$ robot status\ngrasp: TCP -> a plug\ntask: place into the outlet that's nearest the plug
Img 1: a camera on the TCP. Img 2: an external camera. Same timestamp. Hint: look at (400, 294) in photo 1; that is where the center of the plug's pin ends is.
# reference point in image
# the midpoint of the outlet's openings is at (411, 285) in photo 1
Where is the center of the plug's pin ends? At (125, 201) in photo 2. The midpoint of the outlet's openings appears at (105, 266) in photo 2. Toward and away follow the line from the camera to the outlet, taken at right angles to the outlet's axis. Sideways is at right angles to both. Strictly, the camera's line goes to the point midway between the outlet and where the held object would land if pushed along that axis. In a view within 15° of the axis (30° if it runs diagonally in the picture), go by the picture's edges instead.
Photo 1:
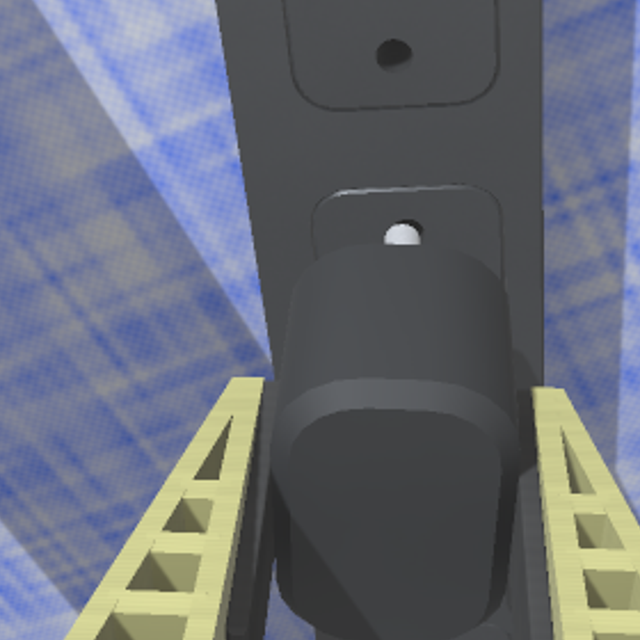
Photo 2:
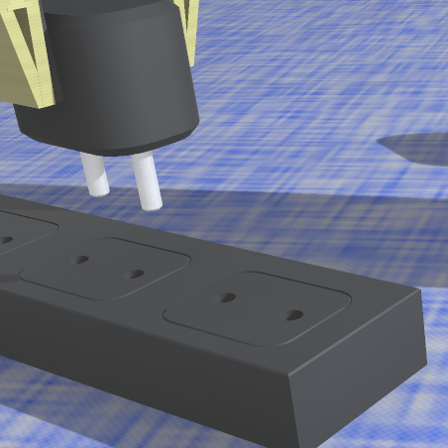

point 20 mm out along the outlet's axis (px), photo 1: (409, 372)
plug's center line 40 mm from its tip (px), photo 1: (392, 518)
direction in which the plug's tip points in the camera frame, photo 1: [0.04, -0.58, 0.81]
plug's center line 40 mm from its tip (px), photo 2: (84, 13)
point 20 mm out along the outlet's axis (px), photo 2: (85, 184)
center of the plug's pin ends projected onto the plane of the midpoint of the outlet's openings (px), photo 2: (141, 275)
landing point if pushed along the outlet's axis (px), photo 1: (402, 220)

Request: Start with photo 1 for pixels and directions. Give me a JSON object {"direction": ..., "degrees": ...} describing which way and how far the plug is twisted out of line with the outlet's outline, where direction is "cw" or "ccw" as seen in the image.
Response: {"direction": "cw", "degrees": 5.2}

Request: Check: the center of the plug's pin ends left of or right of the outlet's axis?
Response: left

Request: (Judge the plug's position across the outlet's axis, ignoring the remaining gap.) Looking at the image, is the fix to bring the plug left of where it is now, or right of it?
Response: The fix is to bring it right.

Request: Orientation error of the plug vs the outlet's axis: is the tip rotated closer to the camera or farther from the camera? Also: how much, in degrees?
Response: closer, 0.5°

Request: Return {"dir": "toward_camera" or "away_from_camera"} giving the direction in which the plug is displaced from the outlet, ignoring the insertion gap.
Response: {"dir": "toward_camera"}

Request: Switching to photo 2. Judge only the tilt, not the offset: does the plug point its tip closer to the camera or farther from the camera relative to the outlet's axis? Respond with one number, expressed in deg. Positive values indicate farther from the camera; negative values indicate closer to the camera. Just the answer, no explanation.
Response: -0.5
